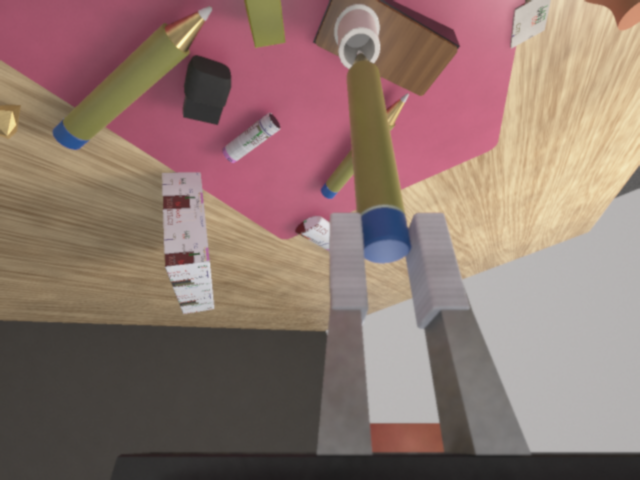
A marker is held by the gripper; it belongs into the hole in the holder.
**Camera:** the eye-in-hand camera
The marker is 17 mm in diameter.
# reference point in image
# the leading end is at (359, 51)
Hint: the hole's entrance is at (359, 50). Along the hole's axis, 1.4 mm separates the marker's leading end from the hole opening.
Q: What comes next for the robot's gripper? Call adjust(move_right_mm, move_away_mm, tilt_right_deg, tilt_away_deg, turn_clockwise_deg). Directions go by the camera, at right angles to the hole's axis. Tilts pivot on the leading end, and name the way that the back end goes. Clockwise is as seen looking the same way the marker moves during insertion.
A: adjust(-0.1, 0.0, 0, 0, 0)
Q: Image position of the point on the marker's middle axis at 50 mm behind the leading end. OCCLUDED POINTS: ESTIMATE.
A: (366, 104)
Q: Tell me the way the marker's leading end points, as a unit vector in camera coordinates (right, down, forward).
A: [0.00, -0.83, 0.55]
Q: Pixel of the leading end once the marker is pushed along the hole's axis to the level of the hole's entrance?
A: (359, 50)
